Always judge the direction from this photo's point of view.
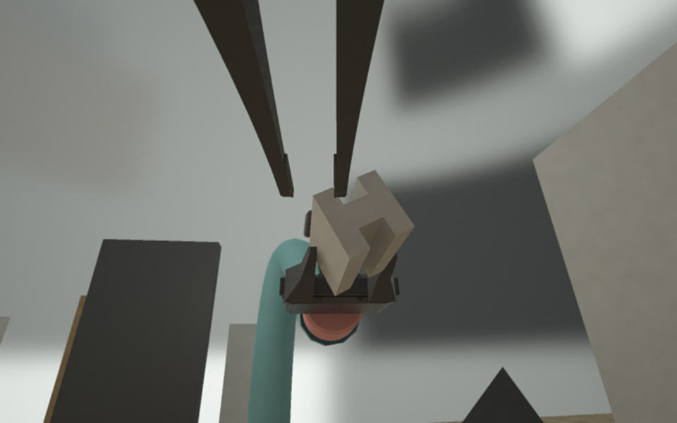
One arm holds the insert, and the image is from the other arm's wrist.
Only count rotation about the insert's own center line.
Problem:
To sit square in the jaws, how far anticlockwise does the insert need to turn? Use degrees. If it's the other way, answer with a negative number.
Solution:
-27

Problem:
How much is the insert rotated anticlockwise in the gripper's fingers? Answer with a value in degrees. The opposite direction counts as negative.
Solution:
27
